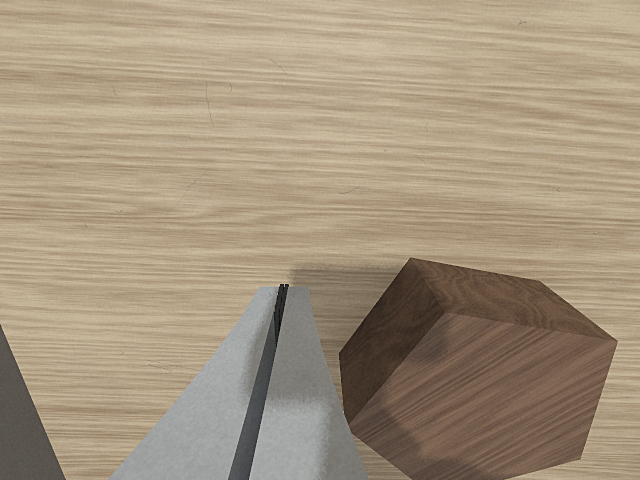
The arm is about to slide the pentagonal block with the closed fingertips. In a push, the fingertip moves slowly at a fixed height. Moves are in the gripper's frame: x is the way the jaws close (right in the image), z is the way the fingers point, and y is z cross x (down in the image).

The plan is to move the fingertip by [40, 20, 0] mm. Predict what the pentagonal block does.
It slides along with almost no turn.
